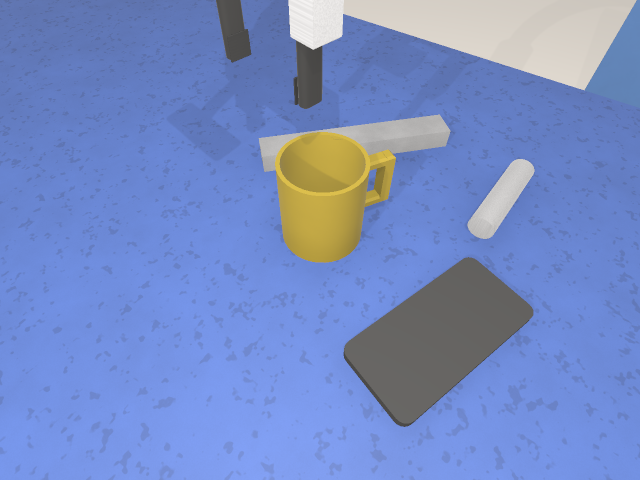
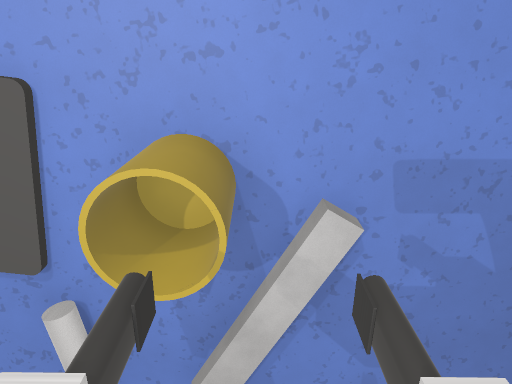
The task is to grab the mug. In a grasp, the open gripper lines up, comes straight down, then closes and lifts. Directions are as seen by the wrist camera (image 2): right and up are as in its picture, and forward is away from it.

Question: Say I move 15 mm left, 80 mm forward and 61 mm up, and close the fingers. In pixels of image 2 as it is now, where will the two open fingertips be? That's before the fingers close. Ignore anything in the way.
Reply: [166, 148] and [290, 150]

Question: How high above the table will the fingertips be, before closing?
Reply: 35 mm

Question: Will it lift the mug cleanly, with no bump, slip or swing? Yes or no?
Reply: No
